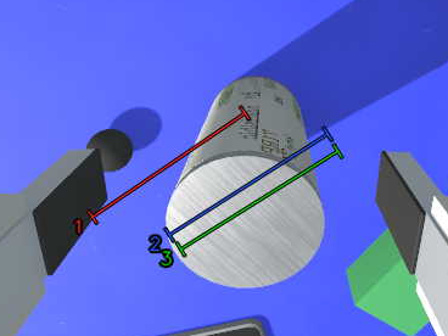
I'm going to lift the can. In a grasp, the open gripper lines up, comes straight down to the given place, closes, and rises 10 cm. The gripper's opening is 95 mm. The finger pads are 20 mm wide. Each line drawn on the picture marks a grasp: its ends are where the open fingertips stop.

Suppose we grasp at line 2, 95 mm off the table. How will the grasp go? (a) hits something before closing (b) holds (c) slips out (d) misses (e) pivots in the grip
b
